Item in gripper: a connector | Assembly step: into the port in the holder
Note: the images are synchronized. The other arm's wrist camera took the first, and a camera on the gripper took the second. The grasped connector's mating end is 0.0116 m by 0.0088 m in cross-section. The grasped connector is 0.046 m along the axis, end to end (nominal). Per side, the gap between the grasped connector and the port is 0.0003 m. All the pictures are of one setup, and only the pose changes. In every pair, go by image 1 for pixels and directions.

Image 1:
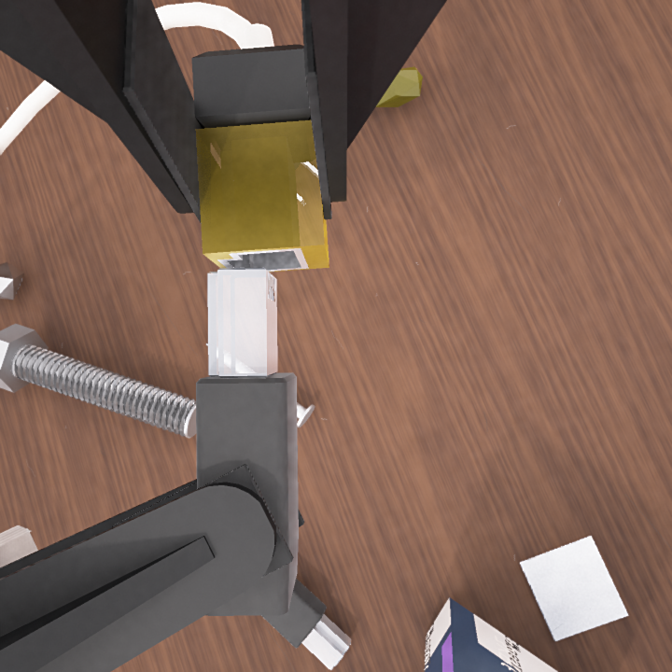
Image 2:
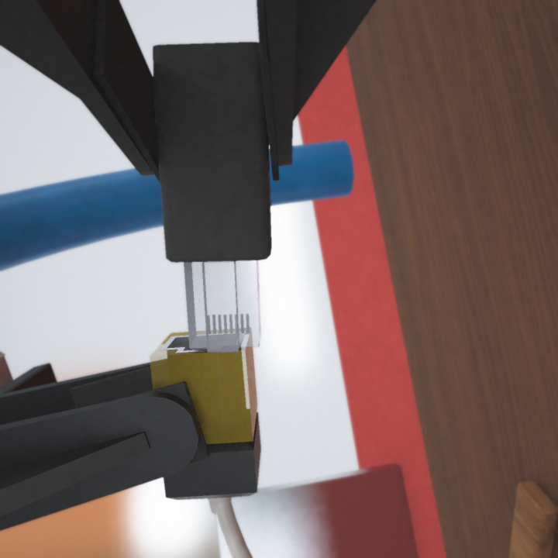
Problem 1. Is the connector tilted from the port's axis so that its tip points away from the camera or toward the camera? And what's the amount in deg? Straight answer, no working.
3° toward

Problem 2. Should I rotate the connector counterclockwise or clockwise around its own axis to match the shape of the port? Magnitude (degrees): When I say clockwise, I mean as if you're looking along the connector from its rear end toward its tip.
0°

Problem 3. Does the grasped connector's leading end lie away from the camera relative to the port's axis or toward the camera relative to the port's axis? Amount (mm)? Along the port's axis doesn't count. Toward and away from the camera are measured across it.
5 mm away
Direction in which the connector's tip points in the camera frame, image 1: [-0.01, -1.00, 0.02]

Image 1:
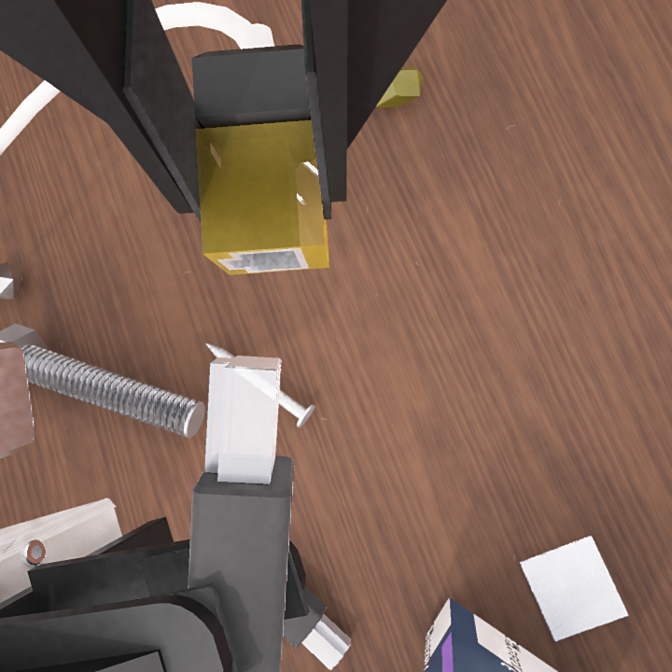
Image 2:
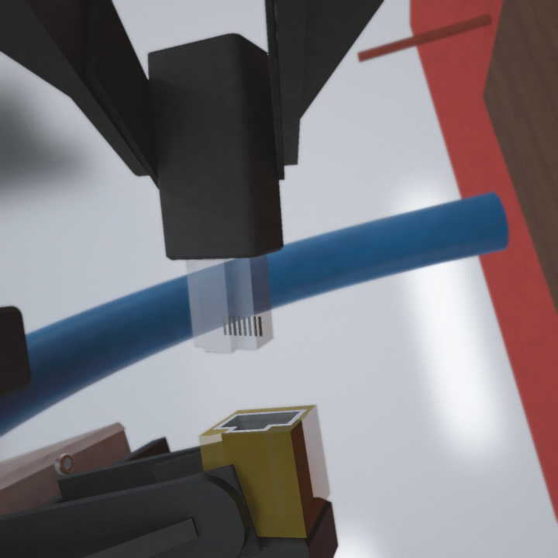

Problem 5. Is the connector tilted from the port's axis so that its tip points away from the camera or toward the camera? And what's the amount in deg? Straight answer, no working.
9° toward

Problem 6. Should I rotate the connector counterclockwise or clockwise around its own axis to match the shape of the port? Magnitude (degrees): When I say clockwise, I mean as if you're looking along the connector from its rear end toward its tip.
4° counterclockwise

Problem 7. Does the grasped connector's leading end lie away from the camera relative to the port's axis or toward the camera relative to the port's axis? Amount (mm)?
1 mm toward
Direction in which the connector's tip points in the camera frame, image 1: [0.07, -0.99, -0.08]

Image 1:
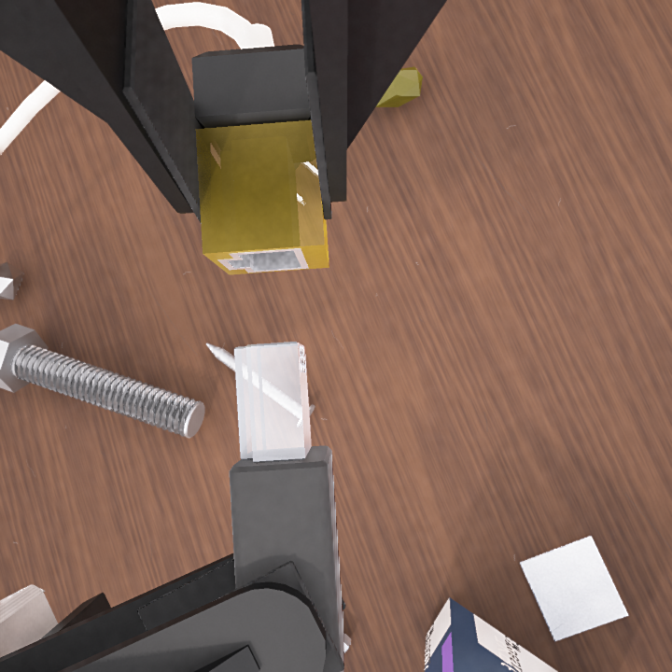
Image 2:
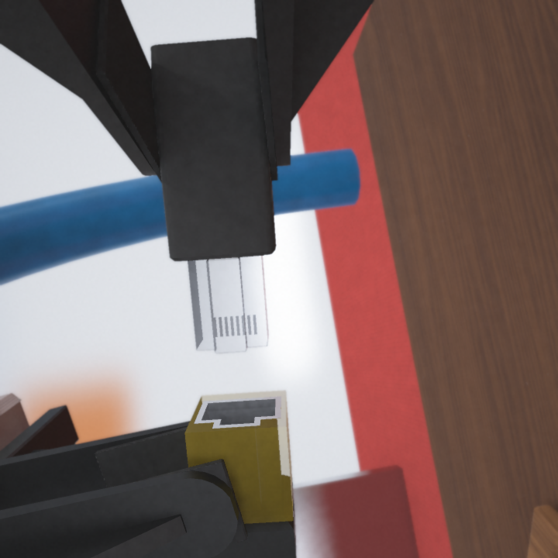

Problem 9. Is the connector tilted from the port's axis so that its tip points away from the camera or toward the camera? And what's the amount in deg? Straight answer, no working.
0°

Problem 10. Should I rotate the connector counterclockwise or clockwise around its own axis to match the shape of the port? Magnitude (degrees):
0°

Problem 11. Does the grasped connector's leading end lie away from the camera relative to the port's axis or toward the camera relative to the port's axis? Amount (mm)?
0 mm
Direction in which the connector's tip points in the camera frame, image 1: [-0.07, -1.00, 0.06]
